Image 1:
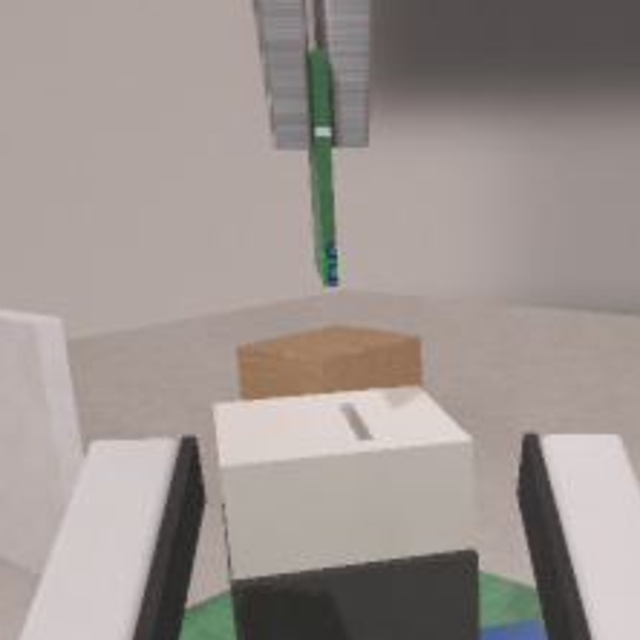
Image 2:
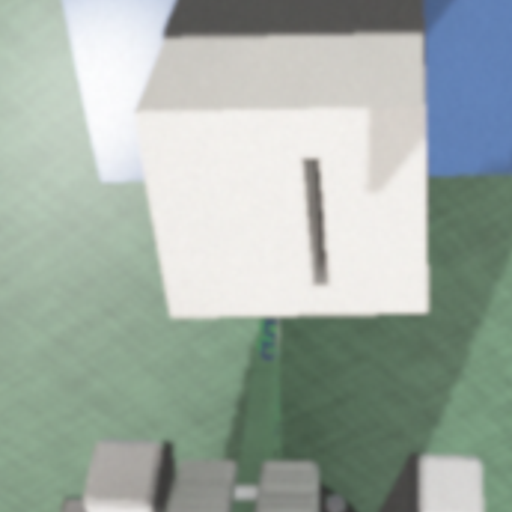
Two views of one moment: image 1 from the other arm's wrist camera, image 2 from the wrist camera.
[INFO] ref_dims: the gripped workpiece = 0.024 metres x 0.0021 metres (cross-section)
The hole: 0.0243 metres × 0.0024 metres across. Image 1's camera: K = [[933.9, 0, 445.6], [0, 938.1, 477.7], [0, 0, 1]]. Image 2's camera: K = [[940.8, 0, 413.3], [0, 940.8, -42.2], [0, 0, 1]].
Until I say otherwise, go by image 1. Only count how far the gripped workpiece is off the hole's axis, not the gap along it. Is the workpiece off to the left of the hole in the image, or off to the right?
It's off to the left.
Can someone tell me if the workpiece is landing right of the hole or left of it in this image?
It's landing left of it.
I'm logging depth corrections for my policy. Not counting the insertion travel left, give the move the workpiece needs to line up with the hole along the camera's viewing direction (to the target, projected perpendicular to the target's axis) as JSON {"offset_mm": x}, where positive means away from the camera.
{"offset_mm": 2.6}
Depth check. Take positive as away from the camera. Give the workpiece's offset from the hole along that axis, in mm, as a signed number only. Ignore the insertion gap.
-2.6
